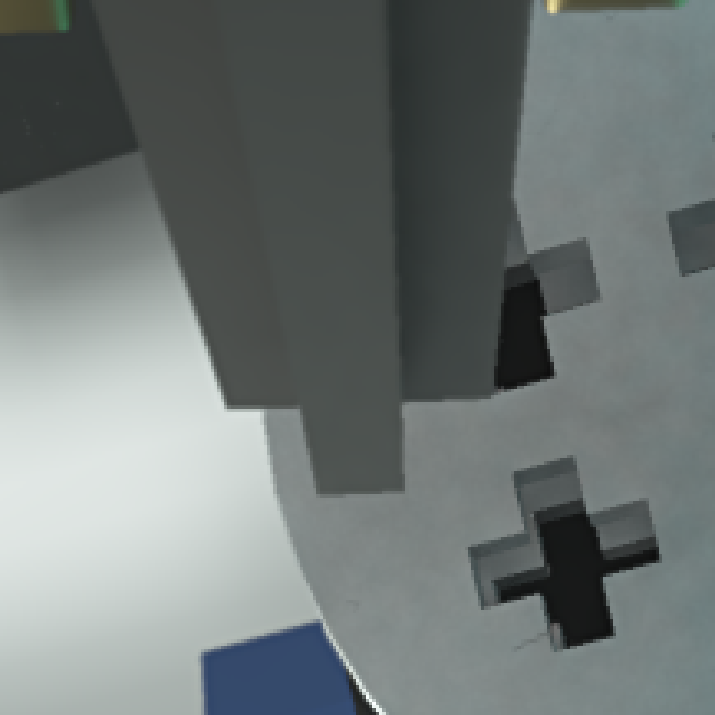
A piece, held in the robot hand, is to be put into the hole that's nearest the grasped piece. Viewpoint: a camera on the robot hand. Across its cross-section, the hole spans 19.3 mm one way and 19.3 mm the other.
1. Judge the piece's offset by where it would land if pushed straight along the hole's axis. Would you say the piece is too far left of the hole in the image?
Yes

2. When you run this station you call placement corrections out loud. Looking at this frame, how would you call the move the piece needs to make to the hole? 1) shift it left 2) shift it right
2

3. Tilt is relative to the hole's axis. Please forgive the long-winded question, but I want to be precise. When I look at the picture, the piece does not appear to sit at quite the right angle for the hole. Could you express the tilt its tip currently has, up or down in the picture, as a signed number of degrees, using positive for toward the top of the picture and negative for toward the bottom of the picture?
-2.4°

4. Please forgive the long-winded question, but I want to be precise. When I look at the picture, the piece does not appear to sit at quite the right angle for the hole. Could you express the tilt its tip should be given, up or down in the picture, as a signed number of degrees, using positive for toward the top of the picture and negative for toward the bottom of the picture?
+2.4°

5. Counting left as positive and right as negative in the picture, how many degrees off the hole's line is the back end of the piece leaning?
-7.8°

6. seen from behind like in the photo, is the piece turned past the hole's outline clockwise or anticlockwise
clockwise

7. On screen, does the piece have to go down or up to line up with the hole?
Down
